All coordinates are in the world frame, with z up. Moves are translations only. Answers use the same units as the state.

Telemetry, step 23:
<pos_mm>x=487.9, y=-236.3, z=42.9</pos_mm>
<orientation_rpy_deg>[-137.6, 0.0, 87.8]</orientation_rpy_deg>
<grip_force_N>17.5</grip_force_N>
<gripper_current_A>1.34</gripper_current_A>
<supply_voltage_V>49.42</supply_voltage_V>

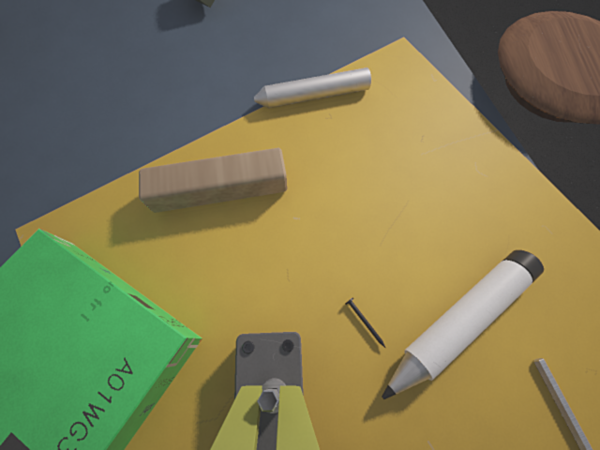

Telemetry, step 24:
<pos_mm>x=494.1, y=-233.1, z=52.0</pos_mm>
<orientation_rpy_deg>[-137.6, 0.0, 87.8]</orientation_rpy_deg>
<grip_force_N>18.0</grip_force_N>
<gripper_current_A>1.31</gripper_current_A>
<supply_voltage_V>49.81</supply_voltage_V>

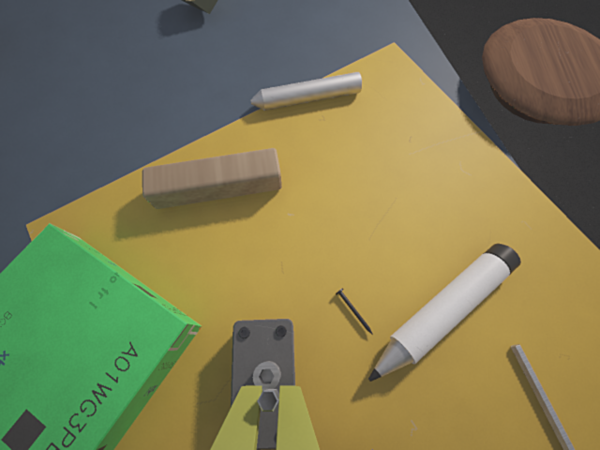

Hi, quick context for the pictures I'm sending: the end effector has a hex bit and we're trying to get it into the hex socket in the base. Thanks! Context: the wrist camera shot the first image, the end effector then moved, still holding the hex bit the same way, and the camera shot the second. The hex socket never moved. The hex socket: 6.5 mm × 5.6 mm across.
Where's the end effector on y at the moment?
-233.1 mm
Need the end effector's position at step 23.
x=487.9, y=-236.3, z=42.9
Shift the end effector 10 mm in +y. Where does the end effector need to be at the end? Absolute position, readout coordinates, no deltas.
x=494.1, y=-223.1, z=52.0
